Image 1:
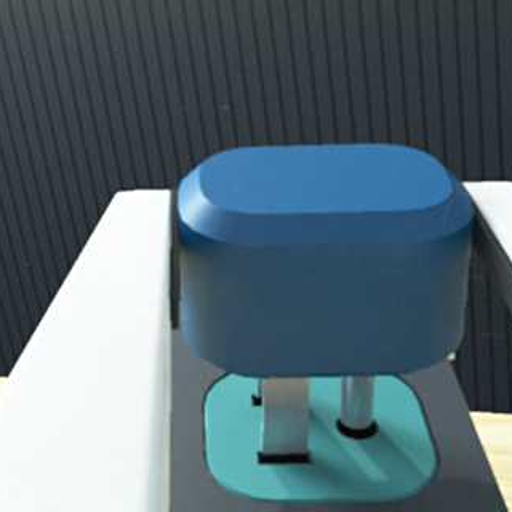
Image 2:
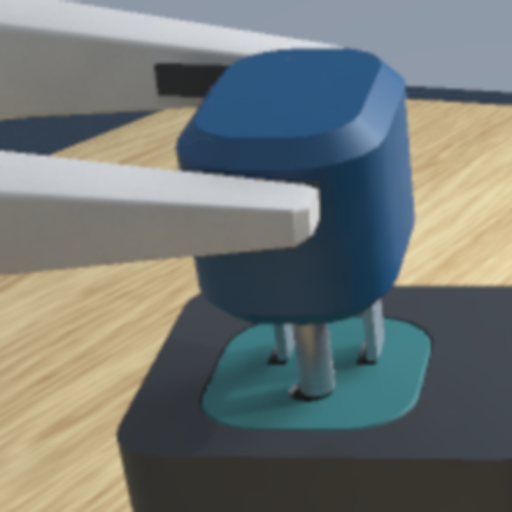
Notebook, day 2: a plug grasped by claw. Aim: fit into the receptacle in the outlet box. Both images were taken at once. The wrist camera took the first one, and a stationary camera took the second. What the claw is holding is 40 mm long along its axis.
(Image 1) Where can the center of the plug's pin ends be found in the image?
[315, 421]
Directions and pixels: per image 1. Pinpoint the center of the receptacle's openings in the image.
[316, 426]
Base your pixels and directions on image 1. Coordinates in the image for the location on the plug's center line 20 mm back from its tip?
[319, 304]
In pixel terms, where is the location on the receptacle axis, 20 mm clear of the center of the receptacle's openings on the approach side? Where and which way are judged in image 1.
[319, 309]
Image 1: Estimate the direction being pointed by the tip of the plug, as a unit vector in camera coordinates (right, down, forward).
[0.03, 0.92, 0.39]
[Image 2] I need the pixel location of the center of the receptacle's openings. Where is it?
[318, 370]
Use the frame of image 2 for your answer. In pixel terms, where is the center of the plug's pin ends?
[325, 369]
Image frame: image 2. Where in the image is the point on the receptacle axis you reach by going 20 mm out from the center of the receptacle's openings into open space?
[302, 236]
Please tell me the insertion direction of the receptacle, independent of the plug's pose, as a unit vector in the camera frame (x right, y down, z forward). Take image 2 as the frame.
[0.04, 0.81, 0.58]
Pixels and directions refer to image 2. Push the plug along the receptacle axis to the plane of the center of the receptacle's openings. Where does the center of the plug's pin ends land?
[325, 370]
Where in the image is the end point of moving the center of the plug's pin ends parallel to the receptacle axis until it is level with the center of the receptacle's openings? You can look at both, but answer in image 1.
[315, 422]
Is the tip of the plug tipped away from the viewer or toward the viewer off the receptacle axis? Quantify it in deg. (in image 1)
0.0°
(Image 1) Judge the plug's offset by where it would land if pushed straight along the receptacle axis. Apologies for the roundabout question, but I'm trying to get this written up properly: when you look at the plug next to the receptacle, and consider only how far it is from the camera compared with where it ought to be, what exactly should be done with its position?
Move it closer to the camera
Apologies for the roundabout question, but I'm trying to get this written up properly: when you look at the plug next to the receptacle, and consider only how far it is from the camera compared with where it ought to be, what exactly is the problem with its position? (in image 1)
It's too far from the camera
